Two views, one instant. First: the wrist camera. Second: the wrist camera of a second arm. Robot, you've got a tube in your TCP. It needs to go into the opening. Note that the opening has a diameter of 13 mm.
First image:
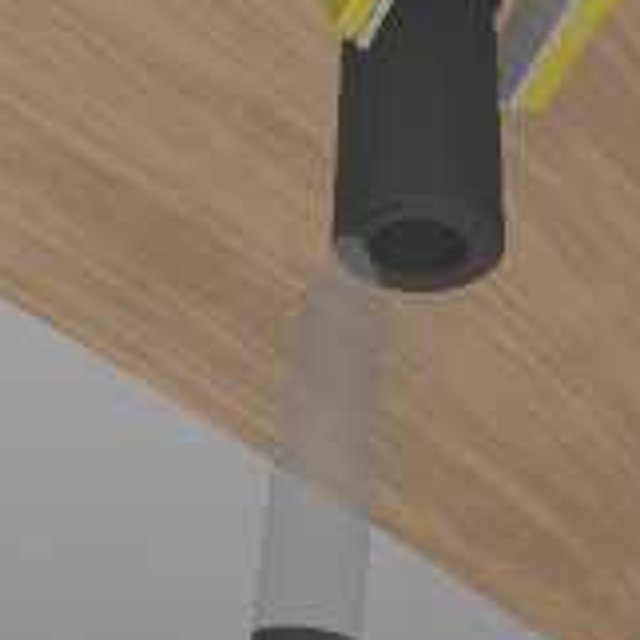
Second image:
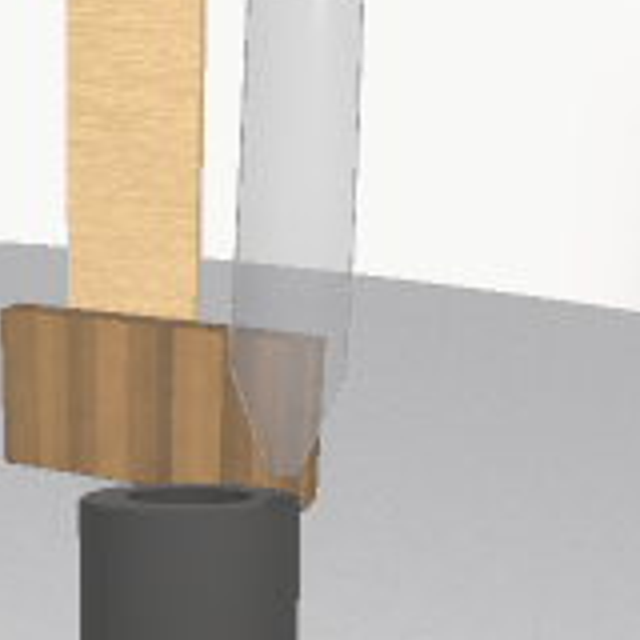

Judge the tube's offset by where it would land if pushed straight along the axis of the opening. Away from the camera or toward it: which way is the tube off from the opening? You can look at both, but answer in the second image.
away

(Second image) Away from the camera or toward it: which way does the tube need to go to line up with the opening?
toward

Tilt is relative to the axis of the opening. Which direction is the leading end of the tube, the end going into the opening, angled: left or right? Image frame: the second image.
left

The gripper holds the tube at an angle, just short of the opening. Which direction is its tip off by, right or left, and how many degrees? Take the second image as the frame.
Left, 3 degrees

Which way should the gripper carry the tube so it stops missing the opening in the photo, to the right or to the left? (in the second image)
It should carry it to the left.

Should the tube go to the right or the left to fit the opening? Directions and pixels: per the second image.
It should go to the left.

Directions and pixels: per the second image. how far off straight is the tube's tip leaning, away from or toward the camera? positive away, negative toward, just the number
-2°
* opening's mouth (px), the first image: (418, 248)
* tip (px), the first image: (350, 242)
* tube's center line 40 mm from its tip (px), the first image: (317, 532)
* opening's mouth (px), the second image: (189, 495)
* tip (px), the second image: (282, 475)
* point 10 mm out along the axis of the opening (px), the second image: (189, 396)
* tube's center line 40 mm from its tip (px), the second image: (301, 85)
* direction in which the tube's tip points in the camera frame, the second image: [-0.05, 0.99, 0.16]
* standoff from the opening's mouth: 2.0 mm
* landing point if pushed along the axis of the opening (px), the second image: (282, 494)
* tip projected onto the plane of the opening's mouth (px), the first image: (350, 230)
